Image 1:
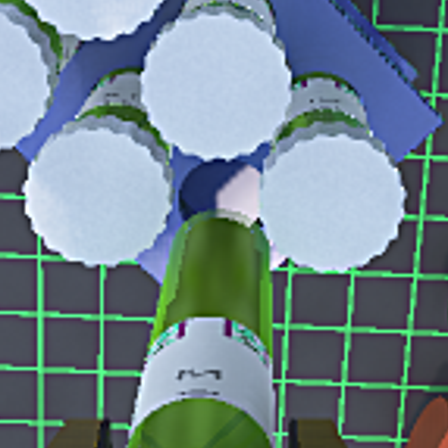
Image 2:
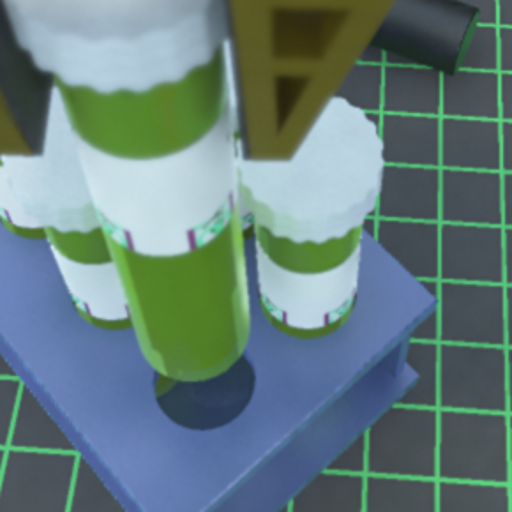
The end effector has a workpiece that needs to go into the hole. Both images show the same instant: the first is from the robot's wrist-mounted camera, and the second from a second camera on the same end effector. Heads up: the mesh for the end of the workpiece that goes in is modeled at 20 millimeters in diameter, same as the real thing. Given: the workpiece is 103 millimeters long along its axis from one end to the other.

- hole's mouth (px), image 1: (224, 201)
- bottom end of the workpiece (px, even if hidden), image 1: (220, 254)
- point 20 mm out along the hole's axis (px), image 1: (221, 233)
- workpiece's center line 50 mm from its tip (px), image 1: (208, 372)
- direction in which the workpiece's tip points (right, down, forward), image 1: [0.00, -0.31, 0.95]
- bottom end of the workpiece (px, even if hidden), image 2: (194, 329)
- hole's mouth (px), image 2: (204, 379)
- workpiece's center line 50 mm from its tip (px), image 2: (167, 193)
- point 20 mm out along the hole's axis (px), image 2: (196, 342)
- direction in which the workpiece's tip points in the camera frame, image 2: [-0.02, 0.55, 0.83]
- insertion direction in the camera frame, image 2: [-0.02, 0.55, 0.83]
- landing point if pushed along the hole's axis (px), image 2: (205, 384)
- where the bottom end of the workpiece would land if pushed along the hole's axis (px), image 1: (225, 206)

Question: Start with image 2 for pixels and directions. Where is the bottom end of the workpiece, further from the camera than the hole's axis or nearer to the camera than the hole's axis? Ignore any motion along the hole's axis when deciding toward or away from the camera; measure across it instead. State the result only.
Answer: nearer

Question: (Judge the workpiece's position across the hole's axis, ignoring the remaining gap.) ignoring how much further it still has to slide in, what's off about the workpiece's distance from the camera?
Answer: it's too close

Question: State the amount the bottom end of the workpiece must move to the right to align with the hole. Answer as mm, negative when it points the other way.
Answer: 0.0

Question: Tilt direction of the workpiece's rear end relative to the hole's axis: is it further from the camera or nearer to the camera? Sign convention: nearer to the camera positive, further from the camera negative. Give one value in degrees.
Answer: 0.0

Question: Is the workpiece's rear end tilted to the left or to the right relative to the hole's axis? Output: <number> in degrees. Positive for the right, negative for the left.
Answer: 0.0
